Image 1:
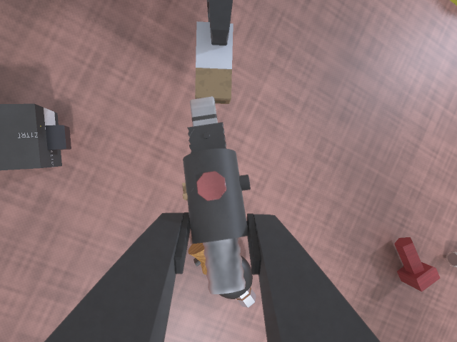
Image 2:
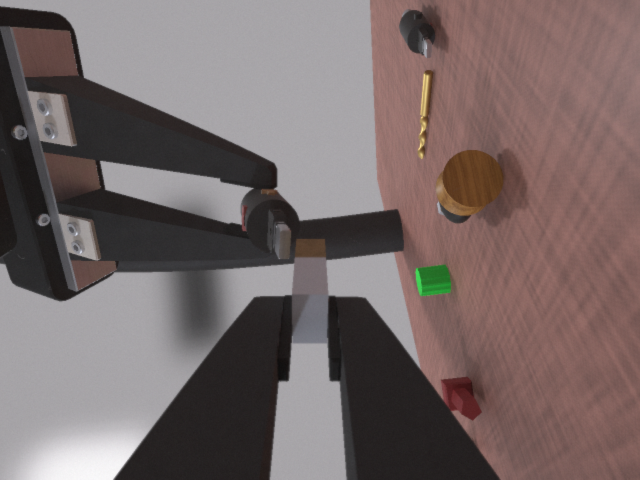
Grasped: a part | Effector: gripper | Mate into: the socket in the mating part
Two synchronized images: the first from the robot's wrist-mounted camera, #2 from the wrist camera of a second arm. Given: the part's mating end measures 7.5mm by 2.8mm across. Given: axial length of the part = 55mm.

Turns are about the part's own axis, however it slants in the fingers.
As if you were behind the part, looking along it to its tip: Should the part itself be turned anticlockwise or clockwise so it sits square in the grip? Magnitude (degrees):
Clockwise, 4°
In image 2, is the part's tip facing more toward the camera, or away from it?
Toward
